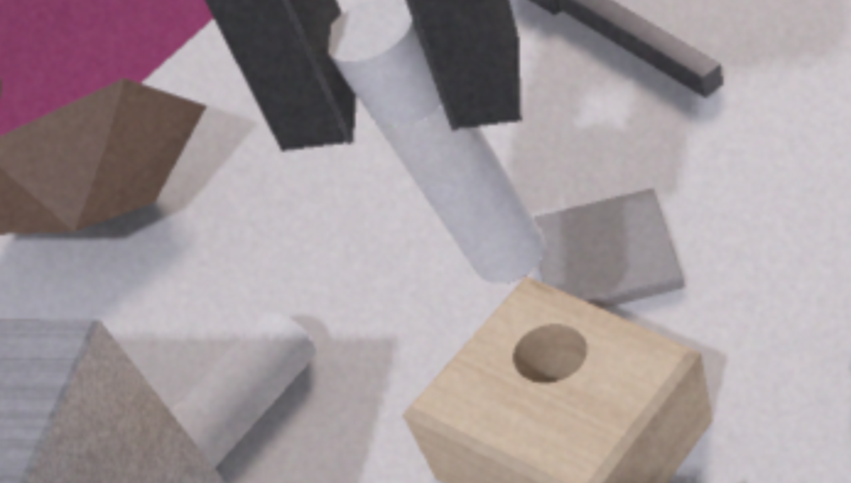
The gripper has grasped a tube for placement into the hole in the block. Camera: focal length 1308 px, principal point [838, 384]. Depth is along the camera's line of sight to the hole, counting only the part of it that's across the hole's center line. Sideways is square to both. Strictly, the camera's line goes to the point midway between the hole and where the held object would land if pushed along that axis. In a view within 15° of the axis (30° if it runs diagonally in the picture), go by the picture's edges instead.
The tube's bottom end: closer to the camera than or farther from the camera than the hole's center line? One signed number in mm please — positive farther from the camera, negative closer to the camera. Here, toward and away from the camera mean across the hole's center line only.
2.3

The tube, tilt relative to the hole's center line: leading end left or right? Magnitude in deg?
right, 10°

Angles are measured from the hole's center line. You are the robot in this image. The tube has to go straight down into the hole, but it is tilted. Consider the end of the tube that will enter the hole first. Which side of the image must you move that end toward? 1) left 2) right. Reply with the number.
1

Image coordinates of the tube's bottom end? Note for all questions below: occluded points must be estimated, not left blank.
[511, 256]

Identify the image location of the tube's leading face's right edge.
[542, 242]

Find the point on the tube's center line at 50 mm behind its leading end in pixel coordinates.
[390, 63]

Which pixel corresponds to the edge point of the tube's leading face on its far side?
[504, 234]

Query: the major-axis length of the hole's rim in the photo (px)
76 px

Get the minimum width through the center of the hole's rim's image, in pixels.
58 px

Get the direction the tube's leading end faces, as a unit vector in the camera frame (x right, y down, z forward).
[0.19, 0.55, 0.81]

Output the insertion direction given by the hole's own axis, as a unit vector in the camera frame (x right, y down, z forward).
[0.02, 0.58, 0.81]

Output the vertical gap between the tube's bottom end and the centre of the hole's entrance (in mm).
28.8 mm
